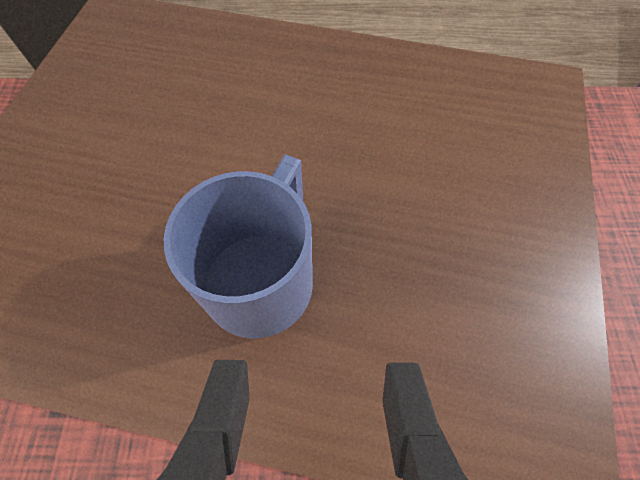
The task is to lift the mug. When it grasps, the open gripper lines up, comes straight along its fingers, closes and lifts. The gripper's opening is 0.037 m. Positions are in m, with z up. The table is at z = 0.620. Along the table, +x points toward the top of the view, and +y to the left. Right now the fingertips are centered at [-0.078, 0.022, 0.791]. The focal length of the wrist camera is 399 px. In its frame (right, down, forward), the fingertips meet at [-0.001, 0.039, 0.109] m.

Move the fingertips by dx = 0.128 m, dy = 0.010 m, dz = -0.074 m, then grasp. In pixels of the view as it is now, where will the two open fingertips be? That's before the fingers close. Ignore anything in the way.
[267, 162] and [331, 164]

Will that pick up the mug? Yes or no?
No

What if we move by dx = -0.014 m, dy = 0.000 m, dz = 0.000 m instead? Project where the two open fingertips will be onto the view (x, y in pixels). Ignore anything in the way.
[244, 436] and [387, 439]

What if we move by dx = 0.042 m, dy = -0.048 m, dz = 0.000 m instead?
[409, 242] and [524, 244]

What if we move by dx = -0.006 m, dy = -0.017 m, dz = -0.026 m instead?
[311, 410] and [425, 412]

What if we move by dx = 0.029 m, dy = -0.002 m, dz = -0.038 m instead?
[273, 313] and [367, 315]
